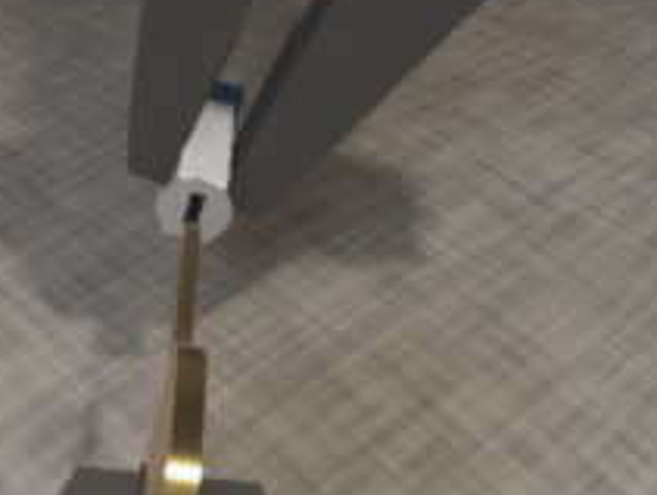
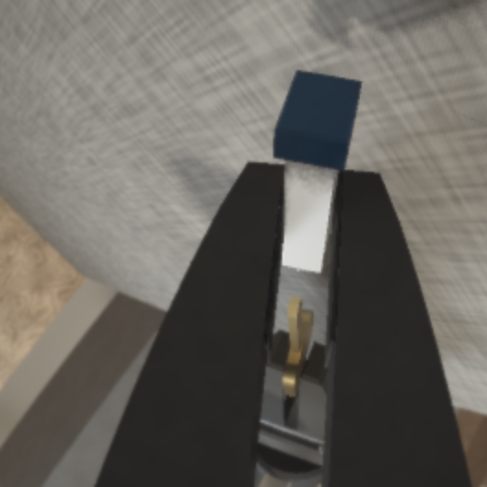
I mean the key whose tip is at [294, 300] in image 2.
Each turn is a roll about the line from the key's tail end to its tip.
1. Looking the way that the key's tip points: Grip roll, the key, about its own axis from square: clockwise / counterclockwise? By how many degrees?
Clockwise, 7°
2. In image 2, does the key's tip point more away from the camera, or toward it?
Toward
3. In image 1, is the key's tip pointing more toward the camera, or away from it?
Away
